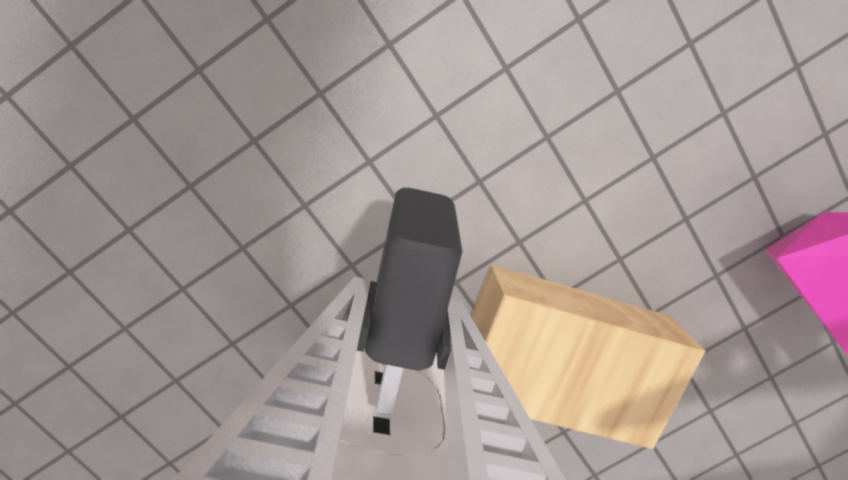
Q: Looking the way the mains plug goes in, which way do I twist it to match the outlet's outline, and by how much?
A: Counterclockwise, 3°
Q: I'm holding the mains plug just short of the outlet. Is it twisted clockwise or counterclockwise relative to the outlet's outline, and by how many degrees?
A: Clockwise, 3 degrees.
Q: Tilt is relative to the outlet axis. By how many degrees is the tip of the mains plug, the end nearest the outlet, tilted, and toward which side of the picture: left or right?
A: 2° to the right
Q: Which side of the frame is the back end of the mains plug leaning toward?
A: Left
